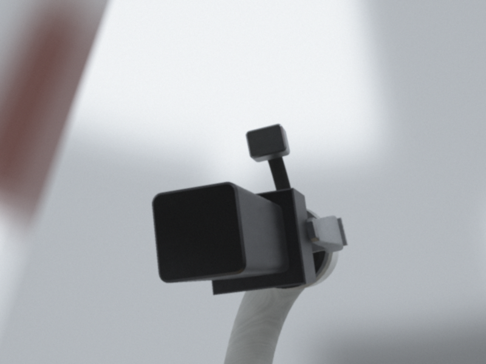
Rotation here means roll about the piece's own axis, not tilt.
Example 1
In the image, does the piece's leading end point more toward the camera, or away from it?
toward
